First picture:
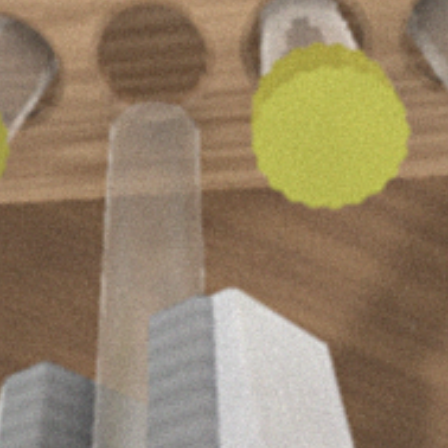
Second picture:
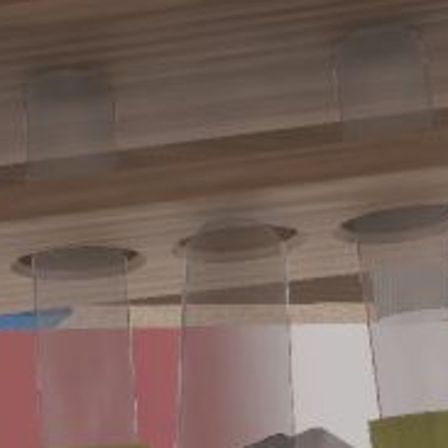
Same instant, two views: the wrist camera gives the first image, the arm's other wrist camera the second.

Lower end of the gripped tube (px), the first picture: (154, 128)
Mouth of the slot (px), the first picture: (151, 60)
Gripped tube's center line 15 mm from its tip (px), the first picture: (153, 225)
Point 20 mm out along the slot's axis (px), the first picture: (130, 117)
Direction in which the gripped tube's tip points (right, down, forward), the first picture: [-0.01, -0.76, 0.65]
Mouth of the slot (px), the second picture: (238, 245)
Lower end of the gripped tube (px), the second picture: (235, 247)
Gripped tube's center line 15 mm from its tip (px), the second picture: (235, 361)
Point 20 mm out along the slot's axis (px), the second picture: (255, 414)
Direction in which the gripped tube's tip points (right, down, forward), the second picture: [-0.01, -0.76, 0.65]
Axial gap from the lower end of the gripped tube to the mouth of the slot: 0.24 cm
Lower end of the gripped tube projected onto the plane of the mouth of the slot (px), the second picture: (233, 226)
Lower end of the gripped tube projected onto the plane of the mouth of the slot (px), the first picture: (156, 121)

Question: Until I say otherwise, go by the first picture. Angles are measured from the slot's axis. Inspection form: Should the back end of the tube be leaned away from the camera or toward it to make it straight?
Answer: The back end should be leaned 24° toward the camera.

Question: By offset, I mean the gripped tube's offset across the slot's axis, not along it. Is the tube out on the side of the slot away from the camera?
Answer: Yes

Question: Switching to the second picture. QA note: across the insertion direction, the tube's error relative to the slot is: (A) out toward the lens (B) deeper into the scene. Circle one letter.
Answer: A

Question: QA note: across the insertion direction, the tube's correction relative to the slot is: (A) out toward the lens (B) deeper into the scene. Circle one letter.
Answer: B

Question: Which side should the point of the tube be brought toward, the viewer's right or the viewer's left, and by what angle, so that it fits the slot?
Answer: The viewer's left, 4°

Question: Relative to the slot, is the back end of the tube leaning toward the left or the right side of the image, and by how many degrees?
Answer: Toward the left side, 4 degrees

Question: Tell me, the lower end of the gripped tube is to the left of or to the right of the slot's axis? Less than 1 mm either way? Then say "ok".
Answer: ok
